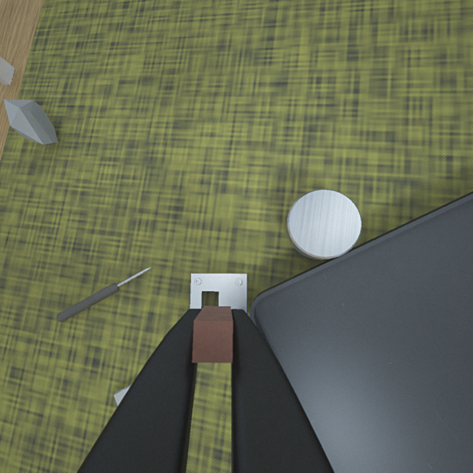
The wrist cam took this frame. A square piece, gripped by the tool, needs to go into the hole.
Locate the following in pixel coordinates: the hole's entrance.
(210, 300)
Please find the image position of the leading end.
(217, 319)
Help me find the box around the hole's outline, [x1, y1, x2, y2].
[201, 290, 218, 309]
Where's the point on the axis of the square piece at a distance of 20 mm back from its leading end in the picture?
(215, 330)
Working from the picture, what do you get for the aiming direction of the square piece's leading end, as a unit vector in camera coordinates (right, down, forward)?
[-0.02, 0.16, 0.99]
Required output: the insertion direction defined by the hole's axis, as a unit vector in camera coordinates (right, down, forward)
[0.16, 0.15, 0.98]
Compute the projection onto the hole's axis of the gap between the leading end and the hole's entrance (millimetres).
50.5
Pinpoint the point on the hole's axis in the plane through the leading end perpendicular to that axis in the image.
(182, 313)
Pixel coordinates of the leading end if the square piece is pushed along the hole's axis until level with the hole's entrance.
(233, 304)
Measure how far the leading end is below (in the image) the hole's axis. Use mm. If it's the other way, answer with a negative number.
2.3
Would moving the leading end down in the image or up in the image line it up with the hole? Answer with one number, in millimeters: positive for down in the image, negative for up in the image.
-2.3
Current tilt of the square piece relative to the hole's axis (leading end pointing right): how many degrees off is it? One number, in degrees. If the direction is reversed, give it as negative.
-10
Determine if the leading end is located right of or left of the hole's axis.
right
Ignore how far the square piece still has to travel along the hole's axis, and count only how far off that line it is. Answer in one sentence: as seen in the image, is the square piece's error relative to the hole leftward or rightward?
Its error is rightward.
